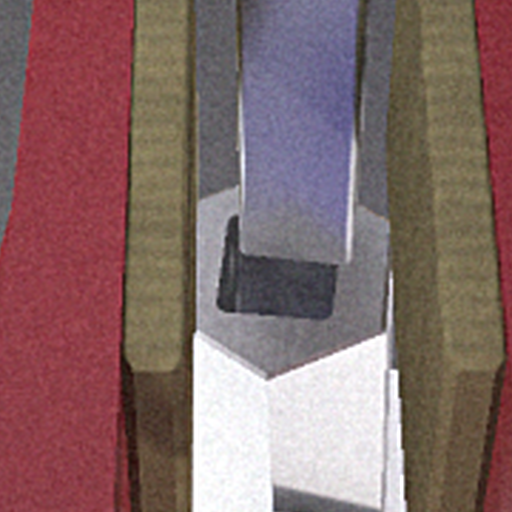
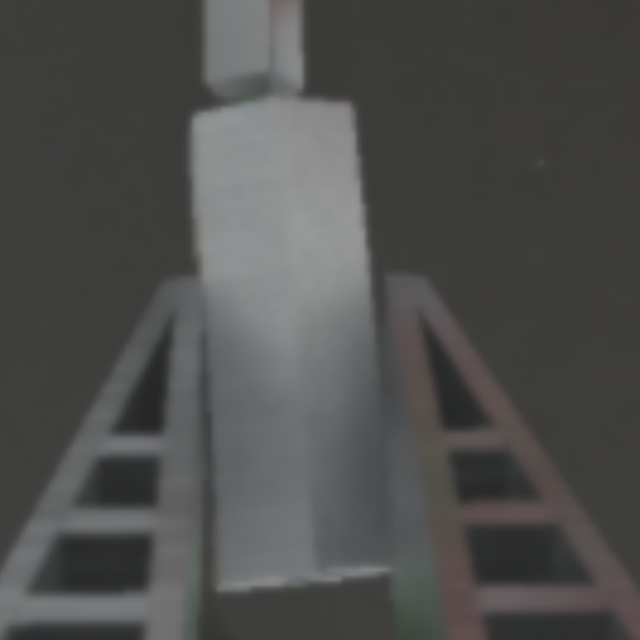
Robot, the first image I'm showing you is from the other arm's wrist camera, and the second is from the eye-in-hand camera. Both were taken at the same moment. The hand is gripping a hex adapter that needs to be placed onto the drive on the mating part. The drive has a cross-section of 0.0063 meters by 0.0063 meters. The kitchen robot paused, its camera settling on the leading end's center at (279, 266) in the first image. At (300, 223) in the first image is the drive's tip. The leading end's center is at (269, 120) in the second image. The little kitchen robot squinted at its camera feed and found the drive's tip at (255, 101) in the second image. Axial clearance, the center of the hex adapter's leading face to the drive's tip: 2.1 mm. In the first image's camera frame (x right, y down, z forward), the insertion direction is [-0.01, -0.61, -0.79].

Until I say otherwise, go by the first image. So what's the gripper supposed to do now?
Tilt the hex adapter's tail end 2.7° further from the camera, pivoting on its leading end. Move the hex adapter 1 mm to the right and 2 mm further from the camera. Then push it straight on.
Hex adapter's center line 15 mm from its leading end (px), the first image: (284, 395)
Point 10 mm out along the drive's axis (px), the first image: (298, 308)
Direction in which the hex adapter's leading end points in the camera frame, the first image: [-0.04, -0.65, -0.76]
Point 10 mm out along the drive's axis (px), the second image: (257, 224)
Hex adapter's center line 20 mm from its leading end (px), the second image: (289, 378)
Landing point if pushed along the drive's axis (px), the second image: (268, 95)
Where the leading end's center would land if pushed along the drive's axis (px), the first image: (279, 248)

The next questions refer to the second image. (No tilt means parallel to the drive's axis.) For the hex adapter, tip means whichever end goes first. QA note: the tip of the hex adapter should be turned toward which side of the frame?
Right

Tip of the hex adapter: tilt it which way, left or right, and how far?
3.1° to the right
